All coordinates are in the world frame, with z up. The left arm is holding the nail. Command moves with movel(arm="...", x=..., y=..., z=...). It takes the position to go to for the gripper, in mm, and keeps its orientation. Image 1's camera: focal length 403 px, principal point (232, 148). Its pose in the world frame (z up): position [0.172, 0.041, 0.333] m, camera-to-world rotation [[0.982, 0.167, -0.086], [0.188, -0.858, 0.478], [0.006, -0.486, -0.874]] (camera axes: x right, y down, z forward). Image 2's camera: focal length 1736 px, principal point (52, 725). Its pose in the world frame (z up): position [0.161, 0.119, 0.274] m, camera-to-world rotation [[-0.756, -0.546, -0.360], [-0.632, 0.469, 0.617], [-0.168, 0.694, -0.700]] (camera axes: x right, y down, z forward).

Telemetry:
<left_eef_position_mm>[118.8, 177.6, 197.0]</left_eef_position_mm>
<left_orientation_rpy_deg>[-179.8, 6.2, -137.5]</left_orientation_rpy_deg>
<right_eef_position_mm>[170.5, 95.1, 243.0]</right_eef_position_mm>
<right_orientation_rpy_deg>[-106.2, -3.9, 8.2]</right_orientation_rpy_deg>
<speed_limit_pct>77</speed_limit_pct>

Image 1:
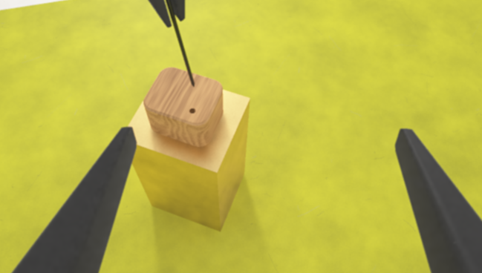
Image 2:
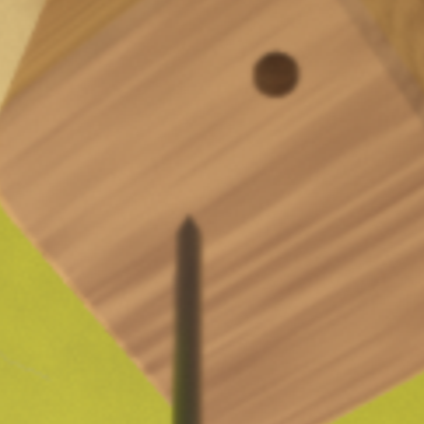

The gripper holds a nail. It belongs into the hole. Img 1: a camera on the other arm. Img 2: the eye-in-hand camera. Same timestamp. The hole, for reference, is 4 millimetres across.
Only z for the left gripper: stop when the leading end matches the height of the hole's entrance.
movel(arm="left", x=118.8, y=177.6, z=185.2)

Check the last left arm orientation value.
[-179.8, 6.2, -137.5]

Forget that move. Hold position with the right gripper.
movel(arm="right", x=170.5, y=95.1, z=243.0)
